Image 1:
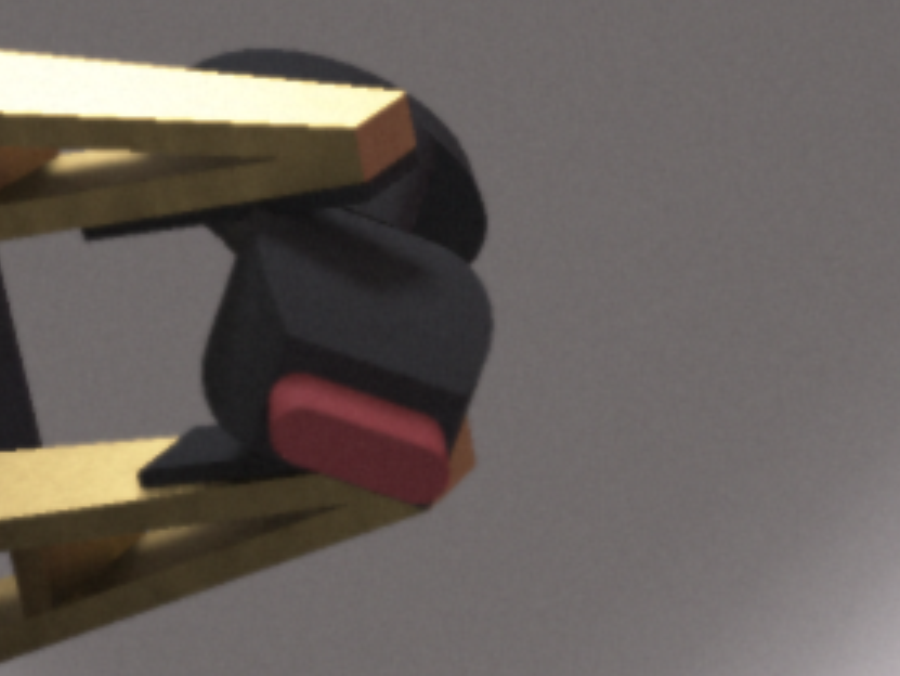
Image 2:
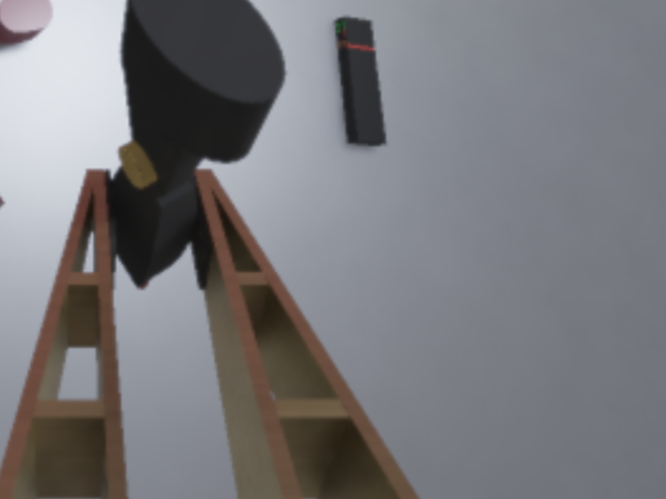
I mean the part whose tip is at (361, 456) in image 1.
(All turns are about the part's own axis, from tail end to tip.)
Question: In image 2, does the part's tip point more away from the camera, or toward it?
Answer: Away

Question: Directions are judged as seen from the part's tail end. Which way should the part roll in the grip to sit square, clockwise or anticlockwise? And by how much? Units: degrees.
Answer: Clockwise, 30.8°

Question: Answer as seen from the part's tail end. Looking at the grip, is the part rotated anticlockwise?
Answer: Yes
